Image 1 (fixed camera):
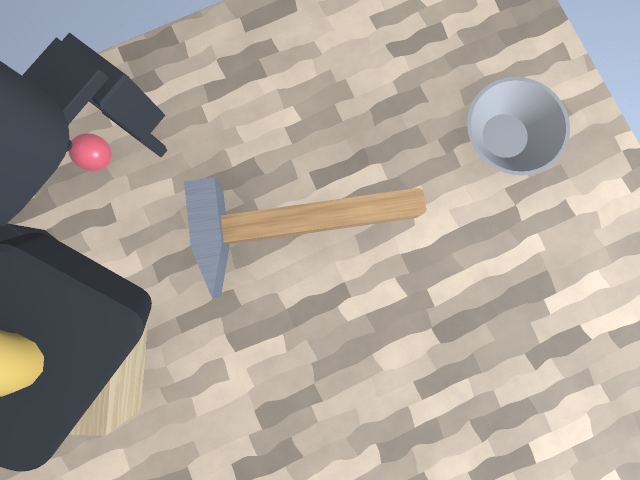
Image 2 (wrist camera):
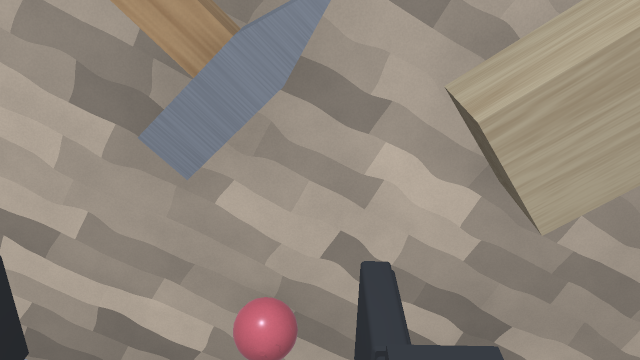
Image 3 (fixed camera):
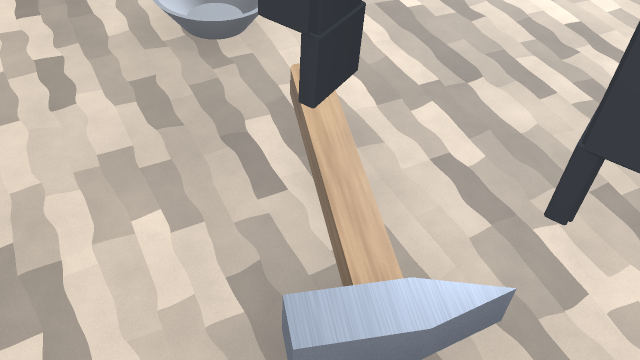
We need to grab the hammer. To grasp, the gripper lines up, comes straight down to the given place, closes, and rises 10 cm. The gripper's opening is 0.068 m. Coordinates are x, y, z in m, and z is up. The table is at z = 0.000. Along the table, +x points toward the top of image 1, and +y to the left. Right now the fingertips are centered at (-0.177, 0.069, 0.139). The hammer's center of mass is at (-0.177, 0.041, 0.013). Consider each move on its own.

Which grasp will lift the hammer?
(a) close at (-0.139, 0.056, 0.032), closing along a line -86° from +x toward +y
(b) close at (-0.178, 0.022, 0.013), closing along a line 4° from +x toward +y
(b)

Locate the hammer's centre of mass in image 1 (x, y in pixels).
(220, 226)
